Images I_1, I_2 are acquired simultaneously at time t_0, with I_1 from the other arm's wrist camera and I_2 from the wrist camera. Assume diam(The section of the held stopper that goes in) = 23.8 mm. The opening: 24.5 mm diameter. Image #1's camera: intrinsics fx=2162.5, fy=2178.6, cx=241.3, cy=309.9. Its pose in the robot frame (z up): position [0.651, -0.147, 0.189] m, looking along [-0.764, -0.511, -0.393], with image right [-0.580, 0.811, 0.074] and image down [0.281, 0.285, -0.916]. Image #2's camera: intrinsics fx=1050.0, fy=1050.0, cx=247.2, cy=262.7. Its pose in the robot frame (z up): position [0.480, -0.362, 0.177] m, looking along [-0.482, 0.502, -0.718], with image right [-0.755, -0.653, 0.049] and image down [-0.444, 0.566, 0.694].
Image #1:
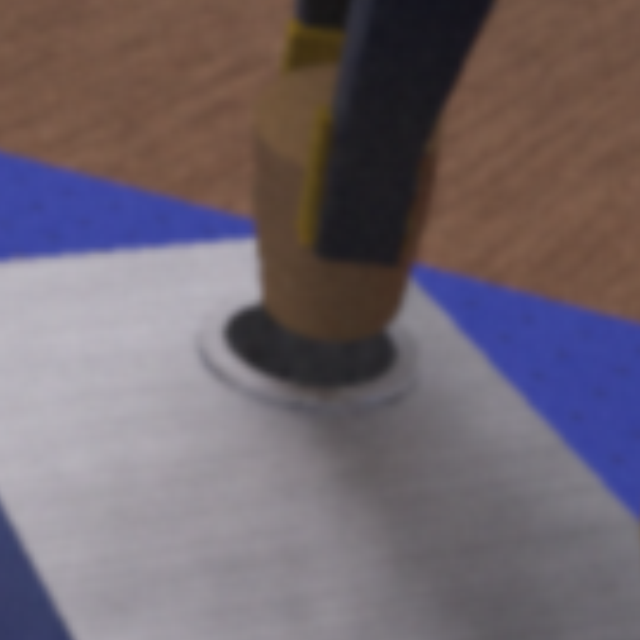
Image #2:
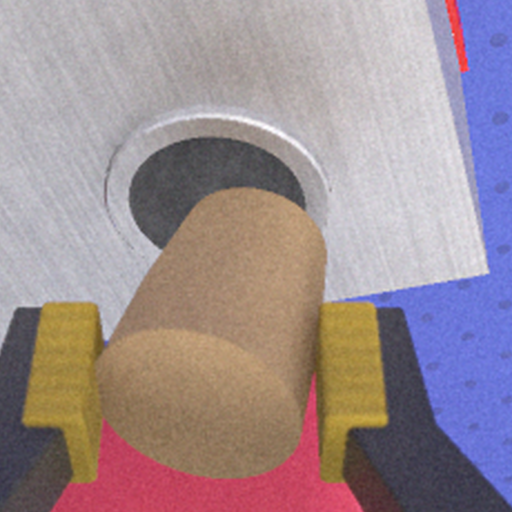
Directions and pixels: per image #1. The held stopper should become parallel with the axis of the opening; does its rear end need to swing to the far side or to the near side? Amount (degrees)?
Far side, 11.2 degrees
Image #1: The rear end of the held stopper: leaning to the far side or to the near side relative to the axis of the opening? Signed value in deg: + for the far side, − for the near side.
-11.2
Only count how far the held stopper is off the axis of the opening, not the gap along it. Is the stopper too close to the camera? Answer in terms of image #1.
No.
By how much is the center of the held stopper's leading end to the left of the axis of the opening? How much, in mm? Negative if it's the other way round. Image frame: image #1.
-1.9
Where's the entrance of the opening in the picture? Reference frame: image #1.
(310, 341)
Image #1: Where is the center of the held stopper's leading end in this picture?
(331, 294)
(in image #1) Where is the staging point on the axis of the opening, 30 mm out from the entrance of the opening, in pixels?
(340, 144)
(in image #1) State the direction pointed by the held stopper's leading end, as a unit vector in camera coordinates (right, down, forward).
[-0.05, 0.77, 0.64]
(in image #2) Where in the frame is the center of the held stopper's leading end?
(254, 247)
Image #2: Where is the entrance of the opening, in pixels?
(216, 206)
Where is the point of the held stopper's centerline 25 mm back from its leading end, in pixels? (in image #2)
(206, 378)
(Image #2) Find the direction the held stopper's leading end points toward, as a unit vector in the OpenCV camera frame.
[0.24, -0.64, 0.73]
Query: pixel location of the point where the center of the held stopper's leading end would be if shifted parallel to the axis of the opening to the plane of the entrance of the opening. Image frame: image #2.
(256, 223)
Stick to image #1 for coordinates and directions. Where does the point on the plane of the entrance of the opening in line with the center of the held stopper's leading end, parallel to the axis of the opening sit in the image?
(327, 323)
